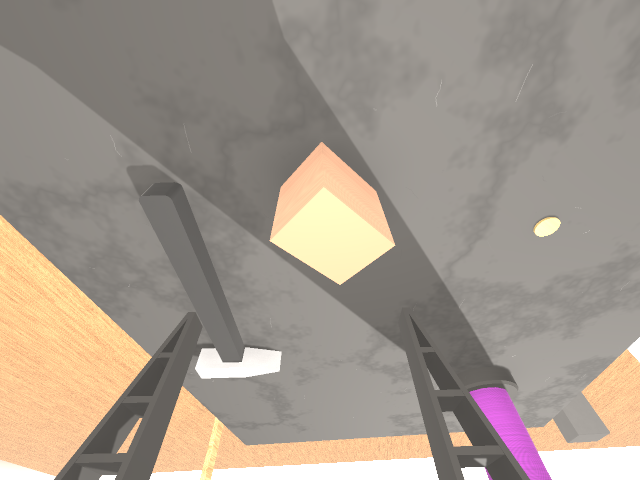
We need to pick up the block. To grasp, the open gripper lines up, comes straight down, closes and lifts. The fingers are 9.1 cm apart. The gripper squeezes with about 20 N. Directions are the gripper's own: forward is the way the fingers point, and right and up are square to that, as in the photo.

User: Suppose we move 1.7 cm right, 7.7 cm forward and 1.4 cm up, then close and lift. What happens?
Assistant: It's held firmly, and lifts cleanly.
